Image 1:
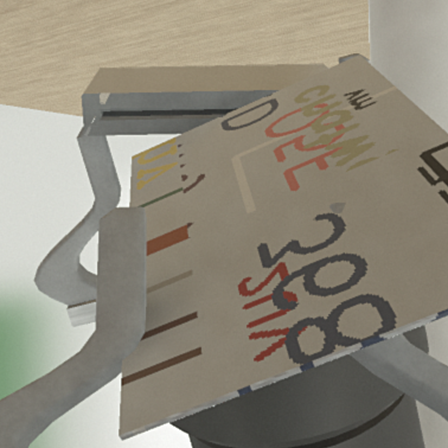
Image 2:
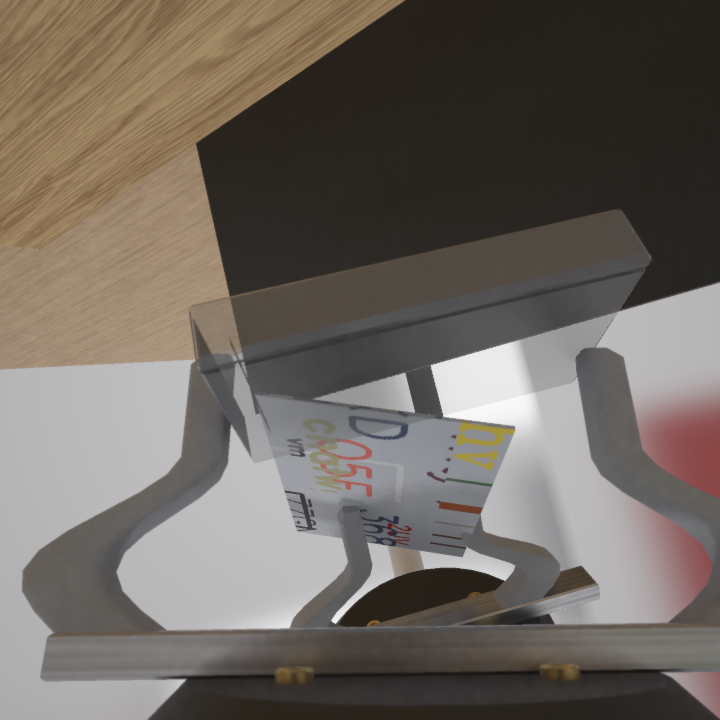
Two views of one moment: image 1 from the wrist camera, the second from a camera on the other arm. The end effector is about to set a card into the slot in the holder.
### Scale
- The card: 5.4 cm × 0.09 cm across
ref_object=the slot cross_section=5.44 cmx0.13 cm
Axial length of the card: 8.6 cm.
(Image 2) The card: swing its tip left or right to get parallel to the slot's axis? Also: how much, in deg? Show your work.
Tip at [382, 409]
50 mm back along its center line: [379, 501]
If it were straight, that would be at [381, 482]
The difference has a component of 0.9 px left
At about 3.62 px/mm, that's 0.9 / 3.62 = 0.2 mm
Its rear end leans asin(0.2 / 50) = 0° that way
Answer: 0°

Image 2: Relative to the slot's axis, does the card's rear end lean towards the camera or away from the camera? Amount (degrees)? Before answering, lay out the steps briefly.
Tip at [382, 409]
50 mm back along its center line: [379, 501]
If it were straight, that would be at [381, 482]
The difference has a component of 19.6 px towards the camera
At about 3.56 px/mm, that's 19.6 / 3.56 = 5.5 mm
Its rear end leans asin(5.5 / 50) = 6° that way, so its tip points away from the camera
Answer: 6° towards

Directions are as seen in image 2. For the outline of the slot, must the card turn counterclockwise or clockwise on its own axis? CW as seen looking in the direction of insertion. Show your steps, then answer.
Across its tip, its midline runs from [261, 393] to [508, 426]
Matched to the slot, that would run from [258, 438] to [499, 382]
So it's rolled about 24° counterclockwise
Answer: Clockwise

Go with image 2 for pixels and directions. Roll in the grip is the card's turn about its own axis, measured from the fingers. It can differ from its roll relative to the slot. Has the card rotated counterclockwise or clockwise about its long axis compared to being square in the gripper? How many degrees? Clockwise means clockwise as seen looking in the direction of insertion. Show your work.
Across its tip, its midline runs from [261, 393] to [508, 426]
Square in the fingers, that would run from [258, 438] to [499, 382]
So it's rolled about 23° counterclockwise
Answer: 23° counterclockwise
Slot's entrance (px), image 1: [219, 112]
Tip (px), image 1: [243, 108]
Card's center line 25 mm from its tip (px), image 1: [260, 149]
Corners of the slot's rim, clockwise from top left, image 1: [105, 111], [332, 107], [332, 113], [105, 117]
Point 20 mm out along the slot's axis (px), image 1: [224, 133]
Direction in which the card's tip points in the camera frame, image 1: [-0.05, -0.44, 0.90]
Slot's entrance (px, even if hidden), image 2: [410, 398]
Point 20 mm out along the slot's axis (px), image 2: [406, 436]
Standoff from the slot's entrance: 8.2 mm
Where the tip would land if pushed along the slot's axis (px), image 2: [382, 392]
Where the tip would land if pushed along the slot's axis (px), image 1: [240, 100]

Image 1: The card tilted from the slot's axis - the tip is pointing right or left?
Left

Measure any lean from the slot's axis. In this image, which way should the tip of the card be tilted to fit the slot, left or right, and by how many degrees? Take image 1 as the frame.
Right, 2 degrees
